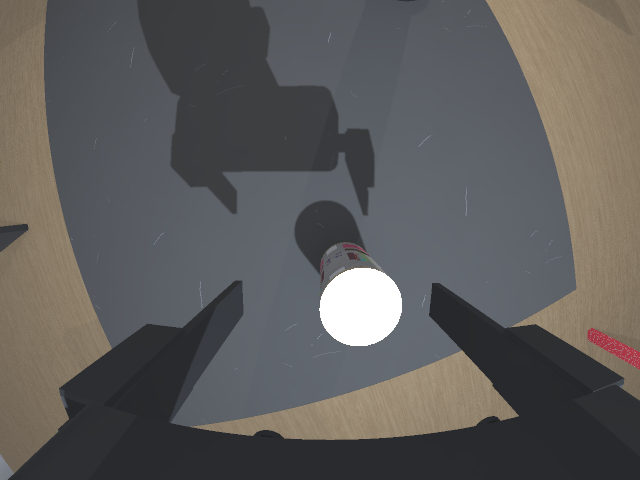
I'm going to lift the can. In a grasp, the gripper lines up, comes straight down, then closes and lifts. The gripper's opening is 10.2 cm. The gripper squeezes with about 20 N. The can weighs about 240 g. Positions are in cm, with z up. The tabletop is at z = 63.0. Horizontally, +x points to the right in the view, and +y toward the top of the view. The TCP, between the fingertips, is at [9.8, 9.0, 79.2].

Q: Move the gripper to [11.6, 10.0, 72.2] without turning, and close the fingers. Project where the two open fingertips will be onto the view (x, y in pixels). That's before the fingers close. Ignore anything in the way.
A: [288, 257] and [421, 259]

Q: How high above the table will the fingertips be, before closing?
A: 9.2 cm

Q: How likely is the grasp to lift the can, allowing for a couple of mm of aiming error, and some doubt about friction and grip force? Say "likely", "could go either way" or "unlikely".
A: could go either way
